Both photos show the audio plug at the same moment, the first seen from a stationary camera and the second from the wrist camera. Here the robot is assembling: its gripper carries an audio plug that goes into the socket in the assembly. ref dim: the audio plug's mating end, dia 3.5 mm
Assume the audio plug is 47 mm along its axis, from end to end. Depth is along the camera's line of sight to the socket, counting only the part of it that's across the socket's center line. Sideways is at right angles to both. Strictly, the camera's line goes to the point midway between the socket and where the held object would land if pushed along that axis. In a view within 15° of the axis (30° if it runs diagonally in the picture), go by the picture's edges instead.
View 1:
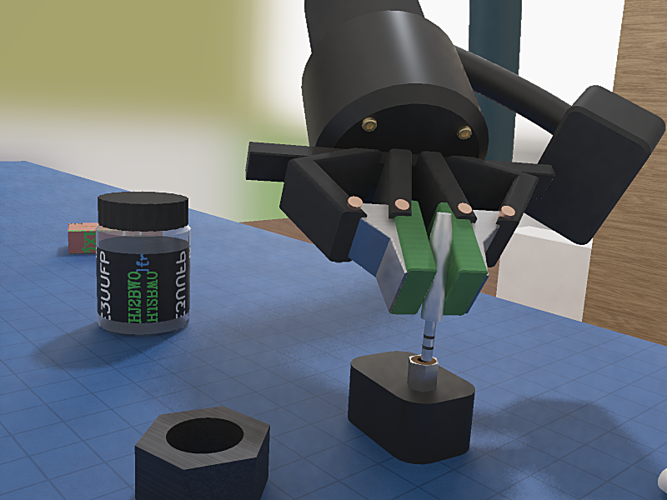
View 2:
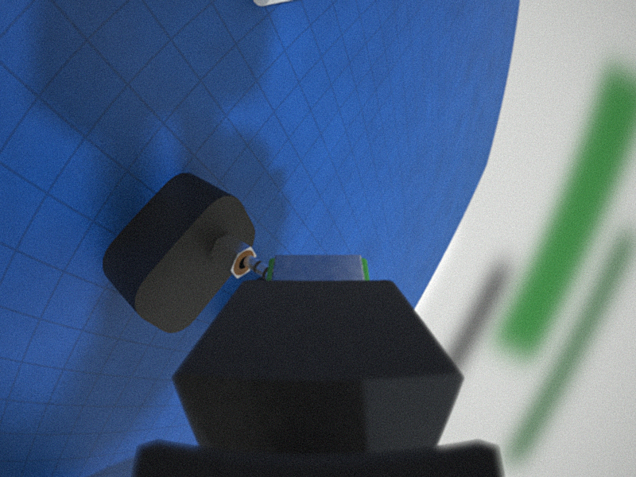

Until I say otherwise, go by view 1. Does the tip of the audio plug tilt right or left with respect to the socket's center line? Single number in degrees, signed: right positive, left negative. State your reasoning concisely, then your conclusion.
Tip at (426, 360)
30 mm back along its center line: (437, 268)
If it were straight, that would be at (434, 268)
The difference has a component of 3.4 px right
At about 3.3 px/mm, that's 3.4 / 3.3 = 1.0 mm
Its tail end leans asin(1.0 / 30) = 2° that way, so its tip points left
Answer: -2

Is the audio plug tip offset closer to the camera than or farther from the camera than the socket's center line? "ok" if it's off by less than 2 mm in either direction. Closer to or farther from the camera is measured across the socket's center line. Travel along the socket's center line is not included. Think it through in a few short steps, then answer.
View 1: tip at (426, 360), socket at (423, 360)
View 2: tip at (246, 259), socket at (243, 262)
Let g be the gap along the axis, d the offset away from view 1's camera, and s the offset to the right in view 1
s ≈ 0.8 mm
In view 1 it looks -0.1 mm out along the axis: 0.94 g + 0.35 d = -0.1
In view 2 it looks 0.2 mm out along the axis: 0.84 g - 0.42 d - 0.35 s = 0.2
Solving: g = 0.2 mm, d = -0.8 mm
Answer: ok

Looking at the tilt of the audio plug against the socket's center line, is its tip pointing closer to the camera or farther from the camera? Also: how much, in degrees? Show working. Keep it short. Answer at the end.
Tip at (426, 360)
30 mm back along its center line: (437, 268)
If it were straight, that would be at (434, 268)
The difference has a component of 0.3 px farther from the camera
At about 0.73 px/mm, that's 0.3 / 0.73 = 0.4 mm
Its tail end leans asin(0.4 / 30) = 1° that way, so its tip points closer to the camera
Answer: Closer, 1°

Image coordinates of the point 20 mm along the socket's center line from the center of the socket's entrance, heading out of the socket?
(428, 299)

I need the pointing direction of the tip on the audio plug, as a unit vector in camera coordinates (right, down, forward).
[-0.09, 0.98, 0.20]

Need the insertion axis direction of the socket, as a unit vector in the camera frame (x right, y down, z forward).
[-0.05, 0.98, 0.21]

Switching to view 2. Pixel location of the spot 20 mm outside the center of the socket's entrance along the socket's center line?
(299, 299)

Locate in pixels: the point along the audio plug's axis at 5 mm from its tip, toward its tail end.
(259, 267)

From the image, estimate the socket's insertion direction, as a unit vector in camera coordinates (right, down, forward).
[-0.80, -0.43, 0.42]

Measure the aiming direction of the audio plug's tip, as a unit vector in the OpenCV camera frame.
[-0.80, -0.40, 0.44]

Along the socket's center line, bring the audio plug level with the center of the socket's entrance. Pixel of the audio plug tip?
(246, 259)

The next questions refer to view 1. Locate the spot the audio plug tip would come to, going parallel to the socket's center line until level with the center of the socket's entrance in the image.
(426, 361)

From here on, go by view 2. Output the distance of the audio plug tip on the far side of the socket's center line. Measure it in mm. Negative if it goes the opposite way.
0.1
